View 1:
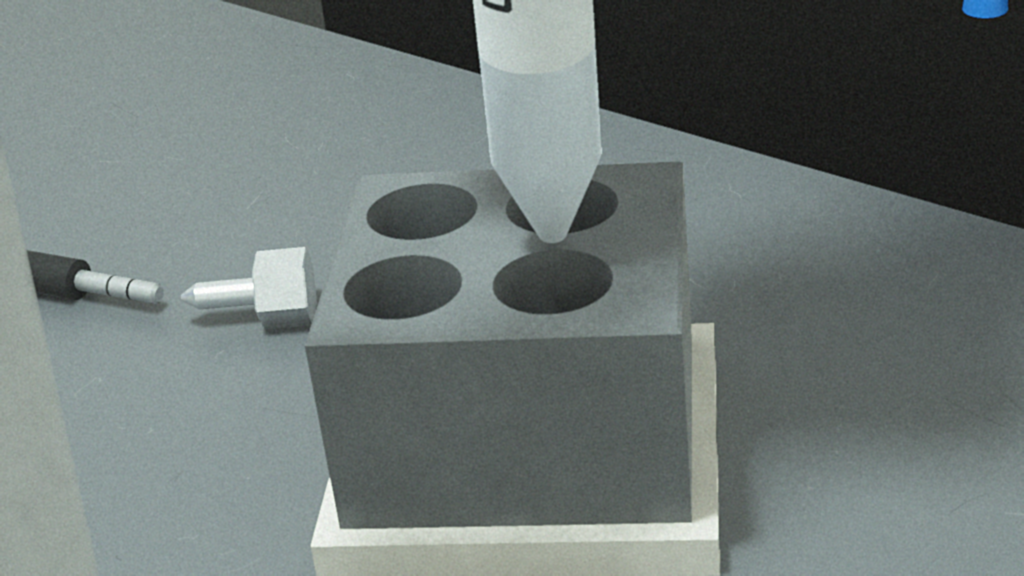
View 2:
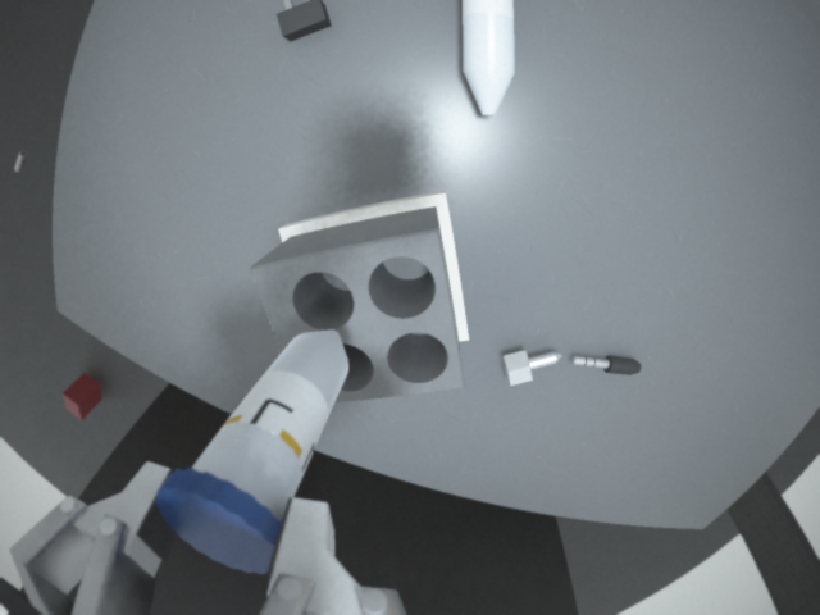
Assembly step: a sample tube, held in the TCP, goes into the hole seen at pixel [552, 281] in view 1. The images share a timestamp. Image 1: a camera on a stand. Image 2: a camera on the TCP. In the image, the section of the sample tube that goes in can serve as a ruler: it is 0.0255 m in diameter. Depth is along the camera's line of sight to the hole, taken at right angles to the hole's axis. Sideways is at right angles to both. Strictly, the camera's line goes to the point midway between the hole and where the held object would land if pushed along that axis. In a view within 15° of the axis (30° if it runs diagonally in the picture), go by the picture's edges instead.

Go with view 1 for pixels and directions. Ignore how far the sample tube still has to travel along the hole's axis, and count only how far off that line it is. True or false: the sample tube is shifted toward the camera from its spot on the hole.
False

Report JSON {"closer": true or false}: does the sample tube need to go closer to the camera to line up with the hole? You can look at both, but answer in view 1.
{"closer": true}

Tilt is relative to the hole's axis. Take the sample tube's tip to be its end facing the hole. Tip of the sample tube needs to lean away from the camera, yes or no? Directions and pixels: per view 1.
No

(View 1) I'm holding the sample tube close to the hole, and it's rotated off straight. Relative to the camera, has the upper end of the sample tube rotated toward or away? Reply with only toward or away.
toward

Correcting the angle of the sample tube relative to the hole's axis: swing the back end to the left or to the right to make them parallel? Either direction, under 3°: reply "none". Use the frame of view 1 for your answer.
none

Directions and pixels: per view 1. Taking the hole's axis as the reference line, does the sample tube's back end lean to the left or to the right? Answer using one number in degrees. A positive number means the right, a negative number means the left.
1

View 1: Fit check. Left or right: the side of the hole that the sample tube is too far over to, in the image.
Right

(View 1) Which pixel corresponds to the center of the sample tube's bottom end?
[552, 235]

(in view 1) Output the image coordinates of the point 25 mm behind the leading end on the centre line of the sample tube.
[545, 146]

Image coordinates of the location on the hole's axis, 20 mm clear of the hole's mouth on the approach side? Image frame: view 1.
[545, 205]

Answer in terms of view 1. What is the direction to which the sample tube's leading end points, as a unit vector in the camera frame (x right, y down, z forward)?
[0.08, 0.79, 0.60]

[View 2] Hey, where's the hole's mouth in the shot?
[322, 302]

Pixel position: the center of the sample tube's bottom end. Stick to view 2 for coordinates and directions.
[332, 336]

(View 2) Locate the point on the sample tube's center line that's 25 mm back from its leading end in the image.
[315, 364]

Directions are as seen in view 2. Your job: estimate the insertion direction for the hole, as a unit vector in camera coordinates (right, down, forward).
[0.05, -0.43, 0.90]

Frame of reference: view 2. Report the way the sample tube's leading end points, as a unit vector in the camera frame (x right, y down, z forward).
[0.08, -0.36, 0.93]

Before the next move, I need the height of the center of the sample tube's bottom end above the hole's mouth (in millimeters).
3.0

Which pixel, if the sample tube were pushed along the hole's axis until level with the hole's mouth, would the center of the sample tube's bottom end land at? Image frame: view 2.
[334, 333]

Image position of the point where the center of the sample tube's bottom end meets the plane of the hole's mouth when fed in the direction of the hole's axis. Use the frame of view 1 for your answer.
[553, 246]
